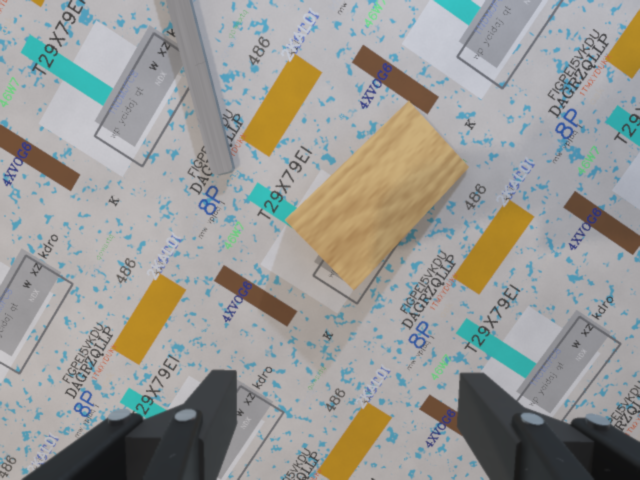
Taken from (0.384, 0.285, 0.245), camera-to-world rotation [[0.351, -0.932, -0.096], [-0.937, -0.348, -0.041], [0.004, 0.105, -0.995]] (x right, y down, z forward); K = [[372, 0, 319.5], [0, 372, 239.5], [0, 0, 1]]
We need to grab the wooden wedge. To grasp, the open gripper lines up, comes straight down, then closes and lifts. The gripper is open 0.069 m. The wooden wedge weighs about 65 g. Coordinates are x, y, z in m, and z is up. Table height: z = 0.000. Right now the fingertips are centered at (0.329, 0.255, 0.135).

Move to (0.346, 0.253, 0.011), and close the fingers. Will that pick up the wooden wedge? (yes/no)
no
